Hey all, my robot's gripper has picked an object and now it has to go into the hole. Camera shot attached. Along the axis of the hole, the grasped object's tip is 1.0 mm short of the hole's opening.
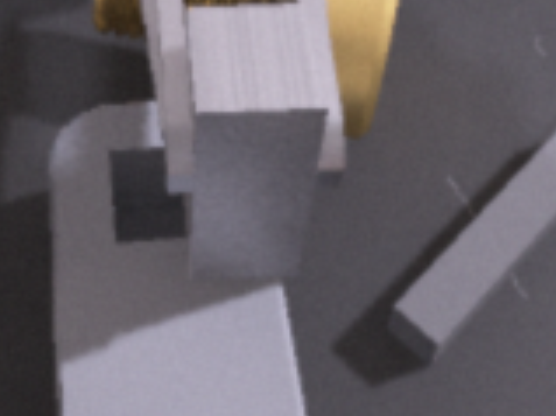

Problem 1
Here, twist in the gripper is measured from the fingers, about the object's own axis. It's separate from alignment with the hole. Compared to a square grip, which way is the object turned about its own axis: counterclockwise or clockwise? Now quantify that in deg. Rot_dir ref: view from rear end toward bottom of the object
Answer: 0°

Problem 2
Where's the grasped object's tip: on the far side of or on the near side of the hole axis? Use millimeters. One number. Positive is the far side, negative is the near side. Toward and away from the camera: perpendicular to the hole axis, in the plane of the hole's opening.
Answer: -6.6

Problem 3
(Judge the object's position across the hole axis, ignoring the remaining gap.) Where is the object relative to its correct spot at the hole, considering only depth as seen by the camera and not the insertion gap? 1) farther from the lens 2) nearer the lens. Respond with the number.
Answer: 2

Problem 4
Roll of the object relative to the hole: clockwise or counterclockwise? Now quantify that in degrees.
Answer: Clockwise, 3°

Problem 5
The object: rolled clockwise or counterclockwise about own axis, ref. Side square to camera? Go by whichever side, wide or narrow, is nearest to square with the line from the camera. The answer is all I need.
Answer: Counterclockwise

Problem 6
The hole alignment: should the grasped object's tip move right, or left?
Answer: Left

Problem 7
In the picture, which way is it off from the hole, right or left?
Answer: right

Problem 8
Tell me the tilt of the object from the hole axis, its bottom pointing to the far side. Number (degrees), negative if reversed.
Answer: -1

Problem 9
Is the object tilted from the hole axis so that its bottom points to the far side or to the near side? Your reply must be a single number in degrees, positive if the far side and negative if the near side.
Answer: -1

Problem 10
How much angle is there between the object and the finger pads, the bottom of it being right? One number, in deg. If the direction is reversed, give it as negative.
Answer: 0
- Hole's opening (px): [162, 191]
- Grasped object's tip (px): [238, 228]
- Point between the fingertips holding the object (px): [254, 180]
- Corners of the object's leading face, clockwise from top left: [182, 184], [283, 180], [297, 276], [189, 280]
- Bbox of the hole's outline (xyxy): [108, 143, 220, 243]
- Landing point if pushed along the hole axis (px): [237, 231]
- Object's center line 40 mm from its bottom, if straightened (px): [251, 99]
